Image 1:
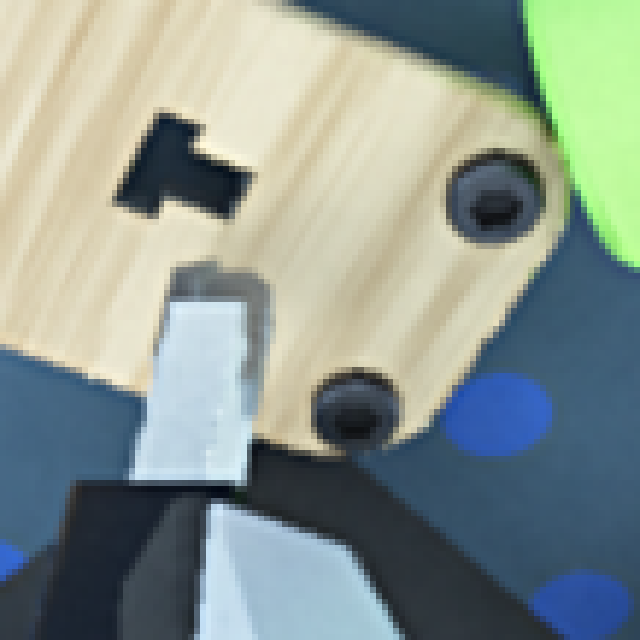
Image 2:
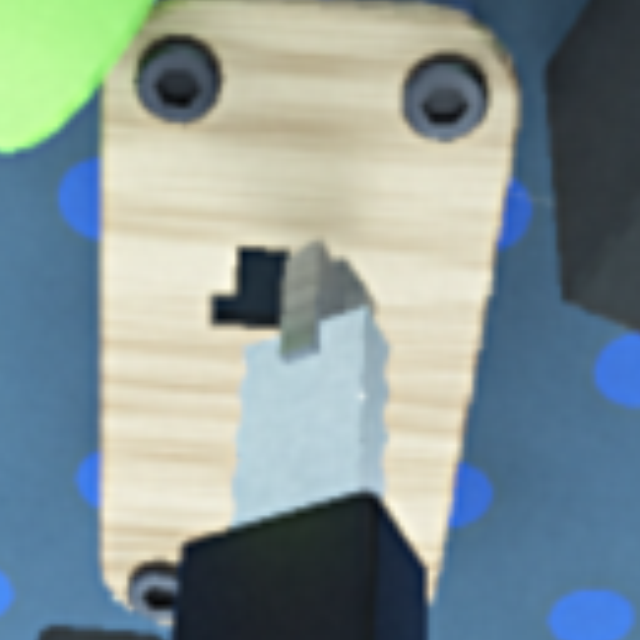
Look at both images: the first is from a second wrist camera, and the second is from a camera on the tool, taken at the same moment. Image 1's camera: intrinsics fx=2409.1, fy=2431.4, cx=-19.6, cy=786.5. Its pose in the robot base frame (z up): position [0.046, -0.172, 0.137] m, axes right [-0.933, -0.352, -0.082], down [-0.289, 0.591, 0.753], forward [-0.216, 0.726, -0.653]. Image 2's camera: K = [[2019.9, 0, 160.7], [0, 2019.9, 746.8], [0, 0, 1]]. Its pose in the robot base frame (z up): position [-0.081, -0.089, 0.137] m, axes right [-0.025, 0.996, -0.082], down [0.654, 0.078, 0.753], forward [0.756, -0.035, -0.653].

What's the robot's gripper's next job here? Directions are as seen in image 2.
Tilt the held fitting's back end 7 degrees toward the camera, pivoting on its leading end. Turn it 30 degrees clockwise, as seen from its back end. Shift the held fitting 4.4 mm left and 4.9 mm away from the camera. Then slide it straight in.
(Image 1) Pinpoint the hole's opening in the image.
x=188, y=177
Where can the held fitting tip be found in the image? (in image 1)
x=230, y=279
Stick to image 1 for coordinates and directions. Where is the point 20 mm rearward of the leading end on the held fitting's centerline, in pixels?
x=188, y=479
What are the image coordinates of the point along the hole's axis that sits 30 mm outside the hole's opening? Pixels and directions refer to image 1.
x=174, y=507
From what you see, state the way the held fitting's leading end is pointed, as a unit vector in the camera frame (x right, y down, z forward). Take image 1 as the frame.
[0.19, -0.71, 0.67]
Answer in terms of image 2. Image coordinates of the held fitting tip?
x=321, y=256
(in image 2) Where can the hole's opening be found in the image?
x=260, y=289
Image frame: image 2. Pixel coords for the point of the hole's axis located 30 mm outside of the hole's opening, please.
x=237, y=562
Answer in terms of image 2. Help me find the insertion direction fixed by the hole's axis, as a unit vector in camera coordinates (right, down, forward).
[0.08, -0.75, 0.65]
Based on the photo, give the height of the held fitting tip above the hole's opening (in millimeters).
2.3 mm
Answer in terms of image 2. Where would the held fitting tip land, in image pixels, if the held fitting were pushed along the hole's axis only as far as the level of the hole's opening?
x=322, y=238
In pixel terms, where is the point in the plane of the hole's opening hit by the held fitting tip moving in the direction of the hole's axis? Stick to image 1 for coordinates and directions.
x=231, y=257
